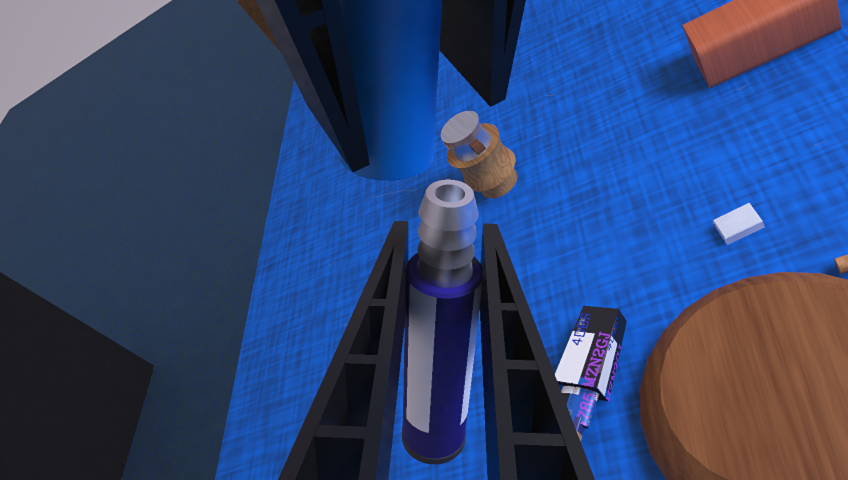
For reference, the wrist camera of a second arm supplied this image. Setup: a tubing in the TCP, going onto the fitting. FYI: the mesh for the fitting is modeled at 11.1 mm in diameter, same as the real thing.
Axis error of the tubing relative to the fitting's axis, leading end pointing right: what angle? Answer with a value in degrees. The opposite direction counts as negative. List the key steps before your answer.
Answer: Leading end at (386, 157)
20 mm back along its center line: (387, 39)
If it were straight, that would be at (385, 42)
The difference has a component of 1.4 px right
At about 6.76 px/mm, that's 1.4 / 6.76 = 0.2 mm
Its rear end leans asin(0.2 / 20) = 1° that way, so its leading end points left
Final answer: -1
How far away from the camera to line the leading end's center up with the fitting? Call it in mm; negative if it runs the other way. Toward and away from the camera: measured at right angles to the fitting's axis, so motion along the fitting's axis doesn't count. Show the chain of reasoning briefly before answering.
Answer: Leading end at (386, 157), fitting at (449, 193)
Gap along the axis ≈ 10.4 mm
Pushed straight on, it lands at (386, 207)
Its miss has a component of 16.6 px closer to the camera
Scale that way ≈ 3.32 px/mm
Offset = 16.6 / 3.32 = 5.0 mm
Final answer: 5.0
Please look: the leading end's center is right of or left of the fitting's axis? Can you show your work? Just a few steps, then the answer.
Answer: Leading end at (386, 157), fitting at (449, 193)
Gap along the axis ≈ 10.4 mm
Pushed straight on, it lands at (386, 207)
Its miss has a component of 62.8 px left
Scale that way ≈ 5.62 px/mm
Offset = 62.8 / 5.62 = 11.2 mm
Final answer: left
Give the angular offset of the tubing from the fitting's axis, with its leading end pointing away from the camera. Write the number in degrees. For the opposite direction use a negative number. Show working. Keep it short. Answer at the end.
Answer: If it were straight, the tubing would be seen about 57° from end-on
It's seen about 61° from end-on
Its rear end leans 61 - 57 = 4° farther from the camera, so its leading end points closer to the camera
Final answer: -4
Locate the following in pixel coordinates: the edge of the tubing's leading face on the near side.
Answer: (383, 181)
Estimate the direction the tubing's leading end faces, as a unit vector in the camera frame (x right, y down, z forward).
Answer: [-0.04, 0.81, 0.58]
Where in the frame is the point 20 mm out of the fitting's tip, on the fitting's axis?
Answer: (456, 92)
